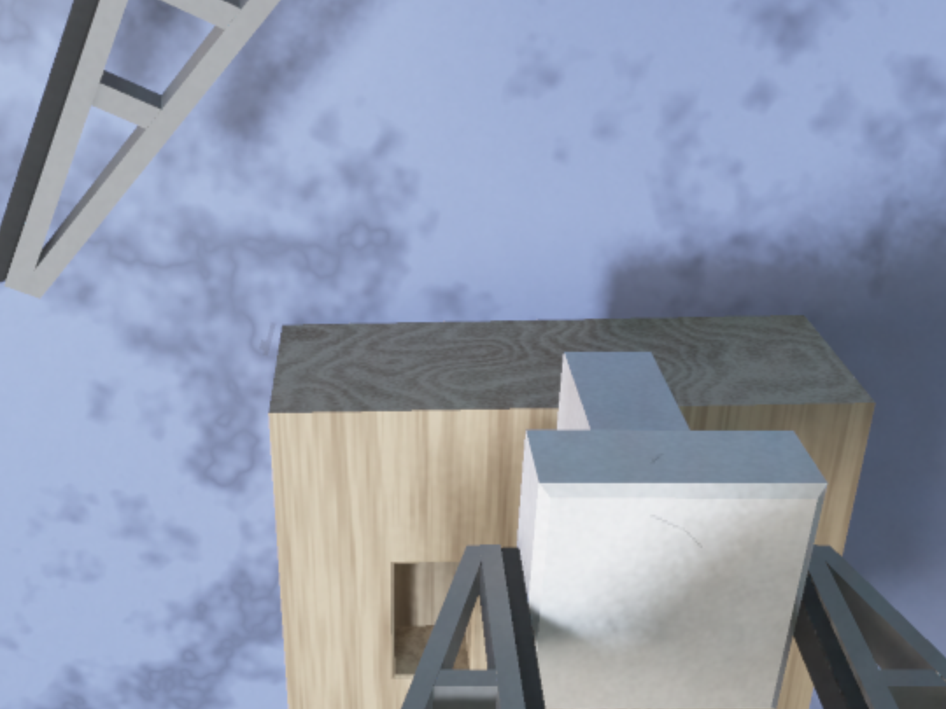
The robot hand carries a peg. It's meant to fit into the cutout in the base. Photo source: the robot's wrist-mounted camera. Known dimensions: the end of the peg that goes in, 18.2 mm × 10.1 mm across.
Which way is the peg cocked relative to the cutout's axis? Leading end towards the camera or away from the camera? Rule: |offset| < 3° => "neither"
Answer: neither

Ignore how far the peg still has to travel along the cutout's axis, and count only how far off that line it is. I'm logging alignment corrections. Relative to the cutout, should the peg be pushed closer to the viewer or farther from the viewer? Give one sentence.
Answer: It should be pushed farther from the viewer.

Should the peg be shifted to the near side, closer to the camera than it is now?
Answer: No

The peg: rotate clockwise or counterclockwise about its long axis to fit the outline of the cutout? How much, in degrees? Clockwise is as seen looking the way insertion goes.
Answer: 1.2° counterclockwise

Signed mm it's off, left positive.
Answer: -25 mm

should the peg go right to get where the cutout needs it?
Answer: no

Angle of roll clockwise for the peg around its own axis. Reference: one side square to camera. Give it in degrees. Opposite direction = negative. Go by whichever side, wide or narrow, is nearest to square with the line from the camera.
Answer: 23.3
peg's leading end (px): (599, 423)
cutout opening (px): (433, 621)
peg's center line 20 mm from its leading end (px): (629, 505)
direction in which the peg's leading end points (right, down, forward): [0.00, -0.53, 0.85]
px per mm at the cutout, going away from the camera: 6.0
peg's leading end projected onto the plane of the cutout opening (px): (593, 405)
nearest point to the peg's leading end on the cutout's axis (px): (434, 642)
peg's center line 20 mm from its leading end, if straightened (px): (629, 505)
